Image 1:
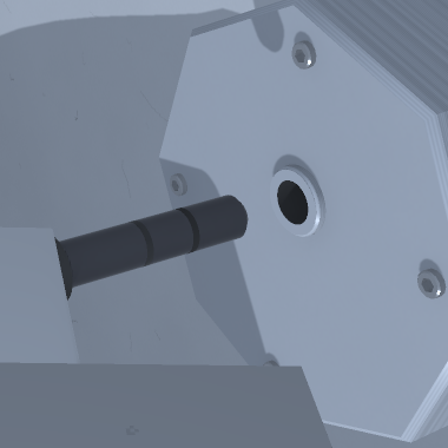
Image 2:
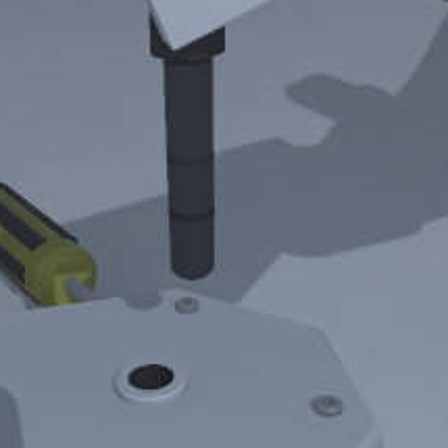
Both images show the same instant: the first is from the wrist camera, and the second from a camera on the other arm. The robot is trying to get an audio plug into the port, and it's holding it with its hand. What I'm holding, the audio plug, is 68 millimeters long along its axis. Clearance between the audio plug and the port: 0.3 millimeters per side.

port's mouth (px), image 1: [292, 202]
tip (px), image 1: [237, 215]
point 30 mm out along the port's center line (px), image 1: [126, 260]
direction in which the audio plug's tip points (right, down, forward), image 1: [0.89, -0.23, 0.39]
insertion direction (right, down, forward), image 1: [0.89, -0.28, 0.36]
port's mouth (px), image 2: [150, 377]
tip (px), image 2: [192, 273]
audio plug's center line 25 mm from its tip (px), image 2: [188, 92]
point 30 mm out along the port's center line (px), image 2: [135, 186]
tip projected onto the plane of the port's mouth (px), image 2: [196, 362]
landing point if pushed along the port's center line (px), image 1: [321, 186]
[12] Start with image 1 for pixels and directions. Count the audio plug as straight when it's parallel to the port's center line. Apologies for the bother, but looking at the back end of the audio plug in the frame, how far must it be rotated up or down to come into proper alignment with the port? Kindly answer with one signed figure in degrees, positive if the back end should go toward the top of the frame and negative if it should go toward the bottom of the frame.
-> -2°
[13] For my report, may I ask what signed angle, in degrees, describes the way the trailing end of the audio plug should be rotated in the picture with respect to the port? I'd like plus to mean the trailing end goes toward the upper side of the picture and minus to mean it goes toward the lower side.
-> -2°
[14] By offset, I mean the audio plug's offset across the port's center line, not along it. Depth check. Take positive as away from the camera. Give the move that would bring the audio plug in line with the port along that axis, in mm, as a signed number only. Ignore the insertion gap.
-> +8
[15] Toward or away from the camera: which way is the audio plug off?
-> Toward the camera
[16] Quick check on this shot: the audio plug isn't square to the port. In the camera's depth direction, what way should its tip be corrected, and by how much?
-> Toward the camera, 2°
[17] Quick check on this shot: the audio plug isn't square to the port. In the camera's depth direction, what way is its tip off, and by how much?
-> Away from the camera, 2°
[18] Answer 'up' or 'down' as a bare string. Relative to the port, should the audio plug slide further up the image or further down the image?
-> down
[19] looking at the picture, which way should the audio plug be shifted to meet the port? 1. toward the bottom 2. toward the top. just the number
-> 1
